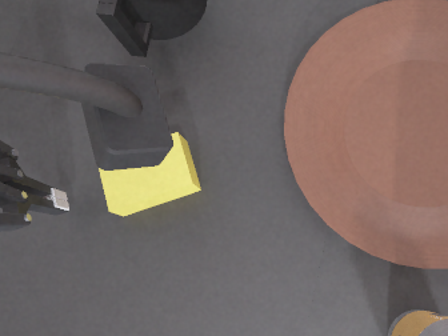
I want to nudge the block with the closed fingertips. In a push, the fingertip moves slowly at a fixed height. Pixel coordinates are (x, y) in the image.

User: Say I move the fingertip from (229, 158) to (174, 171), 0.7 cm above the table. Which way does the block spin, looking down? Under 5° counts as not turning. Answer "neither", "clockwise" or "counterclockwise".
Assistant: neither
